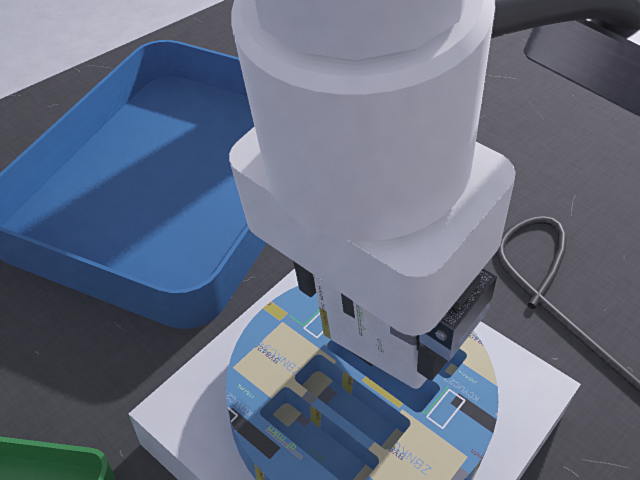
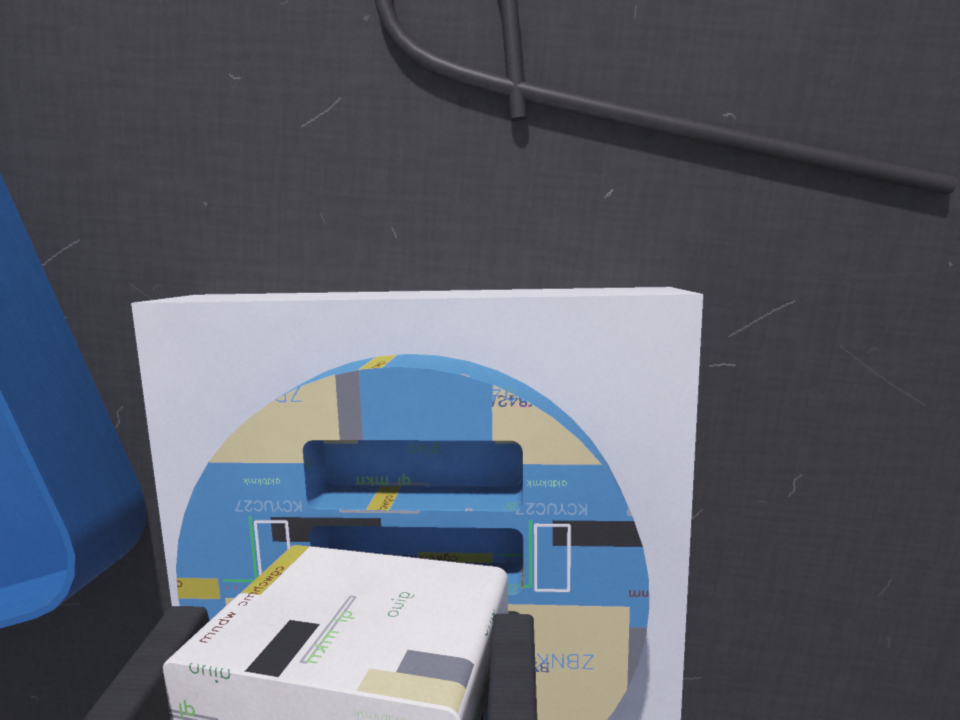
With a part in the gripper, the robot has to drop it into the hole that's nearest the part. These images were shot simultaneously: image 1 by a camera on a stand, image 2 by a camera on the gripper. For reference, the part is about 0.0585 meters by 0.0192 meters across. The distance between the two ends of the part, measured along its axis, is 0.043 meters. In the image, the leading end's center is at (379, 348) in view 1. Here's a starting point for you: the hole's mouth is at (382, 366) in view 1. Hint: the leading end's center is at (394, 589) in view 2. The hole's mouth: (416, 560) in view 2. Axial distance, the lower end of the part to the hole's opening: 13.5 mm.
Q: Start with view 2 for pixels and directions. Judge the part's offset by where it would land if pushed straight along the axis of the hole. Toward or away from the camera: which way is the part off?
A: Away from the camera
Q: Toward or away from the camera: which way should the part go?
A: Toward the camera
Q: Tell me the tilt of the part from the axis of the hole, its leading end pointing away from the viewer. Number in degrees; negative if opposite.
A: -4
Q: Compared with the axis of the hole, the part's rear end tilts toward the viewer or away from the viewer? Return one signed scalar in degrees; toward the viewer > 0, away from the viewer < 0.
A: -4
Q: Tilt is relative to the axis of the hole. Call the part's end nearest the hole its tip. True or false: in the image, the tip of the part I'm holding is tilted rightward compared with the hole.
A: True
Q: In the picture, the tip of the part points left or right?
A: right
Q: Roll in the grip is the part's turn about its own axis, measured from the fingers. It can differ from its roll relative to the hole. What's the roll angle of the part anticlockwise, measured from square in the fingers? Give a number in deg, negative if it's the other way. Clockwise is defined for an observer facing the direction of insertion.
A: 0
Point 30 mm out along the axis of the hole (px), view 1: (387, 332)
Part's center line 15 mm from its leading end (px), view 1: (377, 328)
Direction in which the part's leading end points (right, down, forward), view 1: [0.11, 0.74, 0.67]
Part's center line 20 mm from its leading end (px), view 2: (360, 642)
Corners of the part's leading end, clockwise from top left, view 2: (287, 543), (507, 567), (508, 639), (294, 609)
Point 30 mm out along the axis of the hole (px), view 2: (392, 632)
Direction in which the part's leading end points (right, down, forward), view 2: [0.23, -0.19, 0.95]
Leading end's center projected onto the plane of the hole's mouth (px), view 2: (405, 561)
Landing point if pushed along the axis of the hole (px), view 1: (376, 363)
